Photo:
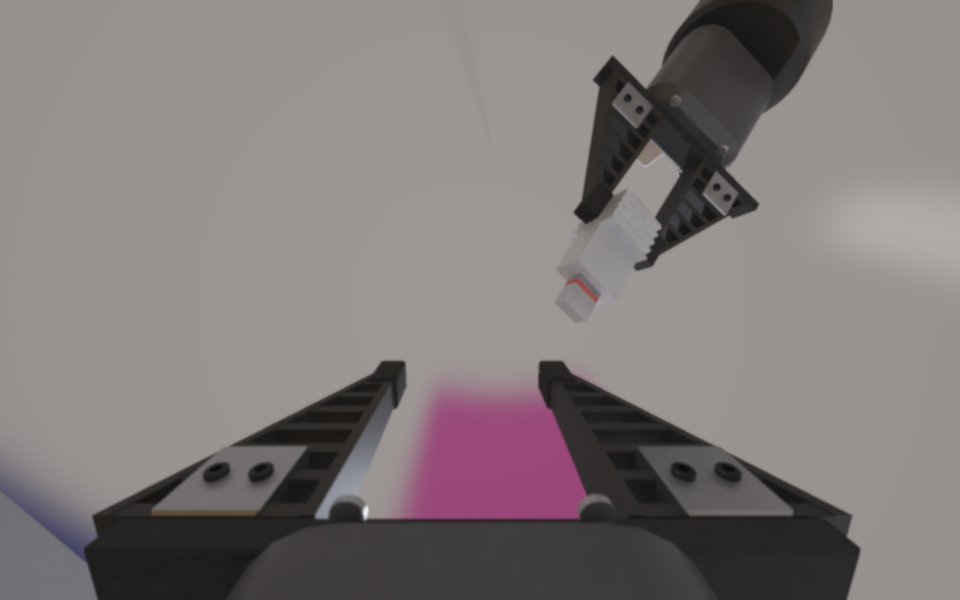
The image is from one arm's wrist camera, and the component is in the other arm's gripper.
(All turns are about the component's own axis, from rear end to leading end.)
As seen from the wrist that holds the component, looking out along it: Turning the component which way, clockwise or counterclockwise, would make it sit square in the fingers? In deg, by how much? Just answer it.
6.6° clockwise
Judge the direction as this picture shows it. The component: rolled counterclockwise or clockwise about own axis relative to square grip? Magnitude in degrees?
6.6° clockwise
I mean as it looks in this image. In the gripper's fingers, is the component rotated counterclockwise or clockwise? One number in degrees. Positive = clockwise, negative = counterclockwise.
6.6
